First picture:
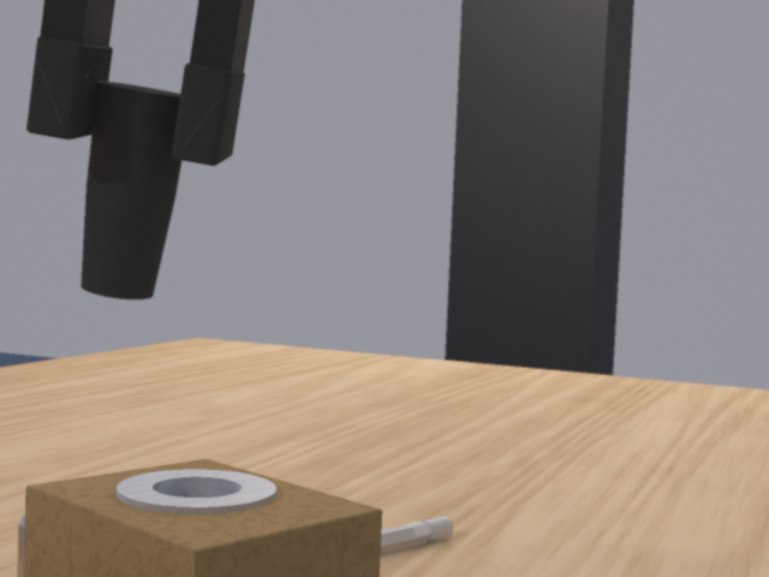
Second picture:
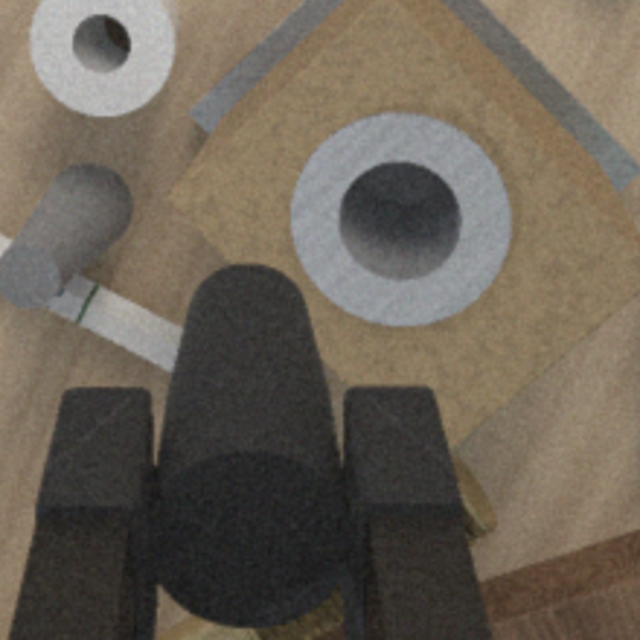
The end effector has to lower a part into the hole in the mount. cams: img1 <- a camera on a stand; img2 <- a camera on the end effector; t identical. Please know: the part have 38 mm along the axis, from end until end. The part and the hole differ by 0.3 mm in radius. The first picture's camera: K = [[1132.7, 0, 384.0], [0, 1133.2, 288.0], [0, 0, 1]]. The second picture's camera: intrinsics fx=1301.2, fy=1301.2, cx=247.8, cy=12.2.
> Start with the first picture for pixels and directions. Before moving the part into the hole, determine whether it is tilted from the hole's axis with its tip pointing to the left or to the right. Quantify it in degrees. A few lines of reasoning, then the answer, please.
Tip at x=117, y=290
30 mm back along its center line: x=139, y=133
If it were straight, that would be at x=122, y=131
The difference has a component of 18.1 px to the right
At about 5.5 px/mm, that's 18.1 / 5.5 = 3.3 mm
Its back end leans asin(3.3 / 30) = 6° that way, so its tip points to the left
Final answer: Left, 6 degrees
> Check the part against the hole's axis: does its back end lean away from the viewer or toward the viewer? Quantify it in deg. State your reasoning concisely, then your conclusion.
If it were straight, the part would be seen about 86° from end-on
It's seen about 77° from end-on
Its back end leans 86 - 77 = 9° toward the viewer, so its tip points away from the viewer
Final answer: Toward, 9 degrees
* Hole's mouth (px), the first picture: x=197, y=486
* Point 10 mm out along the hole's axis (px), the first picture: x=199, y=435
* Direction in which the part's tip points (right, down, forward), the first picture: [-0.18, 0.97, 0.18]
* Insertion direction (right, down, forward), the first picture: [-0.04, 1.00, 0.06]
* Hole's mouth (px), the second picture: x=399, y=221
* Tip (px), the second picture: x=247, y=317
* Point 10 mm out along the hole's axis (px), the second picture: x=398, y=243
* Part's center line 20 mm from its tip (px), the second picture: x=248, y=418
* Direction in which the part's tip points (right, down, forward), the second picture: [0.00, -0.26, 0.96]
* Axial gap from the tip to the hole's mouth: 37.3 mm
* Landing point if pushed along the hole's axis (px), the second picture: x=282, y=220
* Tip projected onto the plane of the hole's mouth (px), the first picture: x=111, y=484
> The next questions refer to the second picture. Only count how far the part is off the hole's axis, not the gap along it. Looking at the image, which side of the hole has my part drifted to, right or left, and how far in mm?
Left, 15.9 mm
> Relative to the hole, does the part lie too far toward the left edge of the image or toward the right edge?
It lies too far toward the left edge.
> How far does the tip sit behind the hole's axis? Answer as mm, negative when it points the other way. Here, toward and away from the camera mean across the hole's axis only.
3.6
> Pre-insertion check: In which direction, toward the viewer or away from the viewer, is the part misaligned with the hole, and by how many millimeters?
Away from the viewer, 3.6 mm
